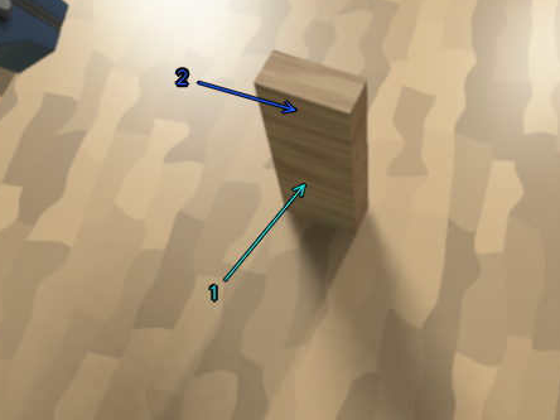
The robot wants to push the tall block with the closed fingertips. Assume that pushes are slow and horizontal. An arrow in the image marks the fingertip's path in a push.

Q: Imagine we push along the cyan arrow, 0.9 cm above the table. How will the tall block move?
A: It slides, and turns clockwise by about 60° (seen from above).
